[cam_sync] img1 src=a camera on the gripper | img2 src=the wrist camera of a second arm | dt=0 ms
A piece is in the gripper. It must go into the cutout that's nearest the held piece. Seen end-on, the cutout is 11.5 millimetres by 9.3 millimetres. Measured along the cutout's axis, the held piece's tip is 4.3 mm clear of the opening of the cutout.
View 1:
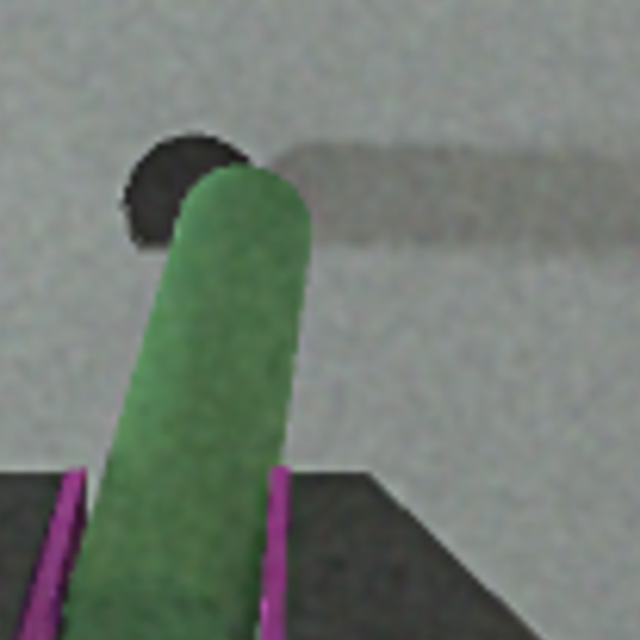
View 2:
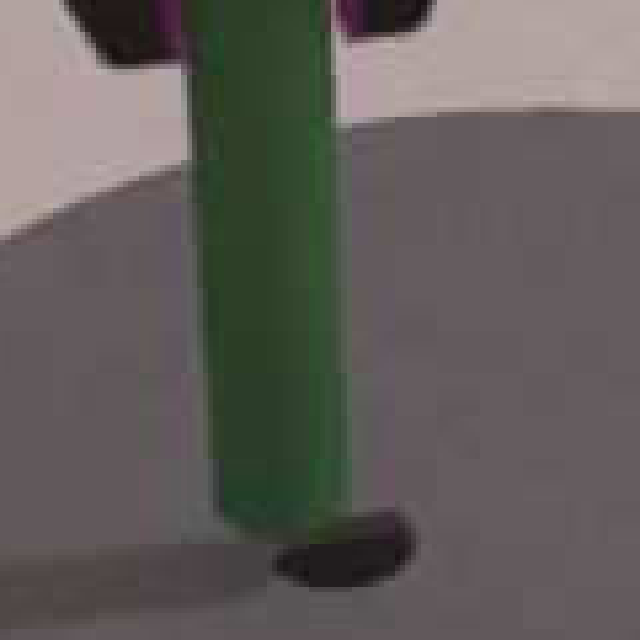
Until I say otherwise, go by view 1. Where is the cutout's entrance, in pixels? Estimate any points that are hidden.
[195, 207]

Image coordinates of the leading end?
[246, 227]

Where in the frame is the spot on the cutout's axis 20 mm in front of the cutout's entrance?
[175, 314]

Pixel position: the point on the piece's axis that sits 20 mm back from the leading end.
[217, 360]

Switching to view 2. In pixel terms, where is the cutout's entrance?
[341, 544]

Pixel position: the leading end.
[282, 505]

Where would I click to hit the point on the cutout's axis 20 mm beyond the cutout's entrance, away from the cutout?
[319, 318]

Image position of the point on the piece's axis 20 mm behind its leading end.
[269, 263]

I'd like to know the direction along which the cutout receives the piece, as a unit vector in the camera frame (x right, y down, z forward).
[0.05, 0.77, 0.63]

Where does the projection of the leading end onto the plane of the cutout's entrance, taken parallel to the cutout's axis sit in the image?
[287, 552]

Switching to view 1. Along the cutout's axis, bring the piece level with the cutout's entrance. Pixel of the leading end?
[248, 206]

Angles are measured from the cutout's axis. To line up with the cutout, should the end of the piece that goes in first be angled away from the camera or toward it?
away

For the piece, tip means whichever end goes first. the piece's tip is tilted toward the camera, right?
yes

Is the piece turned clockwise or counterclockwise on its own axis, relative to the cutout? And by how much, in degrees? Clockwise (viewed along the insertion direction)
0 degrees

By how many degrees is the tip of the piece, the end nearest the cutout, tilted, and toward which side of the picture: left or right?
2° to the right

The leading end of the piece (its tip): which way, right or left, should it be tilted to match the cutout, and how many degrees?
Left, 2°

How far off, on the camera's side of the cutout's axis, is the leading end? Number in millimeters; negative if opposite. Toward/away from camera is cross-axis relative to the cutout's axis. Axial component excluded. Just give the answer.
1

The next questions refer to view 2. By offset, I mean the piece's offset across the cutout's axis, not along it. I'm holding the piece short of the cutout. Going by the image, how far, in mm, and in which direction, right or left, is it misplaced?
4 mm, left

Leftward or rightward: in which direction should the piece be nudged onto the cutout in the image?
Rightward
